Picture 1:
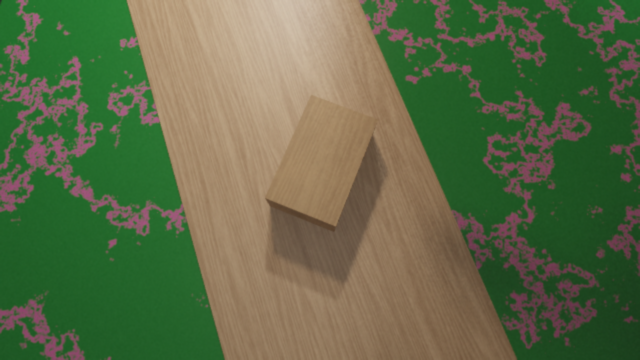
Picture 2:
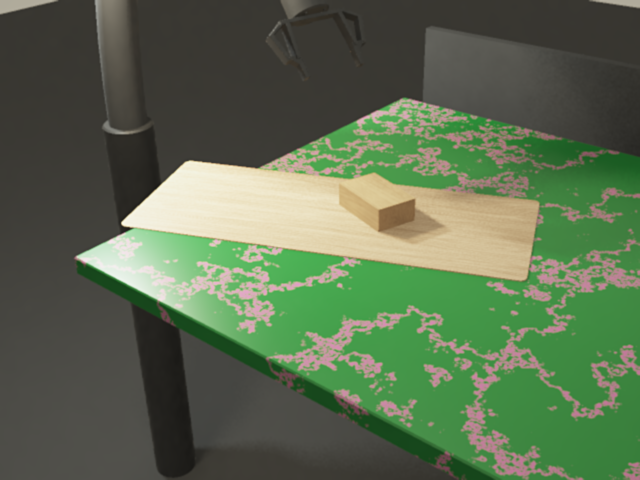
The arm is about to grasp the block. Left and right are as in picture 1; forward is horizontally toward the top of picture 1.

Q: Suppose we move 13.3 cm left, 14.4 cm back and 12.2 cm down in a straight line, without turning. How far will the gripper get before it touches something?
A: All the way
